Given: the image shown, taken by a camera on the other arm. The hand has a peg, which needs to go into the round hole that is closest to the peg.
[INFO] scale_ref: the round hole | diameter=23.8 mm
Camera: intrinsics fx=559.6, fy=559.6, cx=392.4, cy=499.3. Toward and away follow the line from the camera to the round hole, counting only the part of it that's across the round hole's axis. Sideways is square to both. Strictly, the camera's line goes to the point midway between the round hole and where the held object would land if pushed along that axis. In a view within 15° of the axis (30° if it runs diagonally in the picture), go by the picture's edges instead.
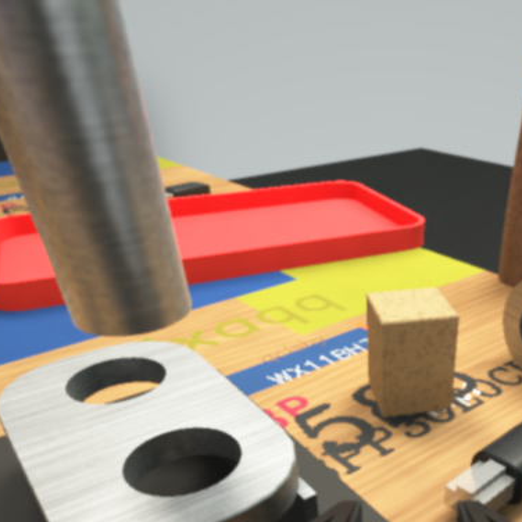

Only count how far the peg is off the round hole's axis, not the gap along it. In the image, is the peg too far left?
Yes
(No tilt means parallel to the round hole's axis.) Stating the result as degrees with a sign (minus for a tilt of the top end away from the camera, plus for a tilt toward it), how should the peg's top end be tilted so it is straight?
-2°
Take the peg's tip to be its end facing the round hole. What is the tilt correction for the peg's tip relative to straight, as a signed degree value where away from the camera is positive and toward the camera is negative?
-2°
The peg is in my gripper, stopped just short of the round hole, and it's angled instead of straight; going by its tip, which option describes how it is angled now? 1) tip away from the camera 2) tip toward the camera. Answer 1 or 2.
1
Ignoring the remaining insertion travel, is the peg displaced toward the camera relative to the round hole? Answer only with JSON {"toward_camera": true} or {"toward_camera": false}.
{"toward_camera": false}
